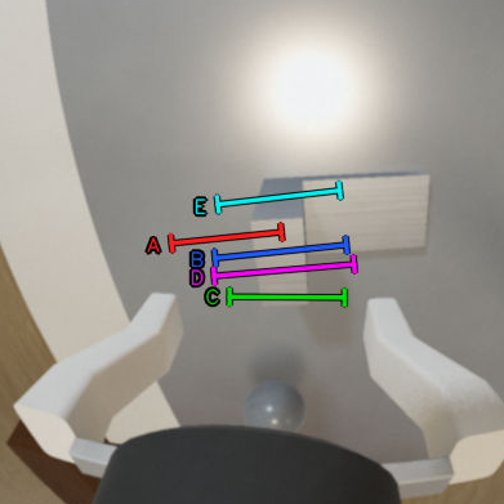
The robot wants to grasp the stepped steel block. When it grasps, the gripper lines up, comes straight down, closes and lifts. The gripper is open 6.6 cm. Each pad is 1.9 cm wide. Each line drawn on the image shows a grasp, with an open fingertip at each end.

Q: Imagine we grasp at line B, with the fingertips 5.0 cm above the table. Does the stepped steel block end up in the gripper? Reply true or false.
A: true
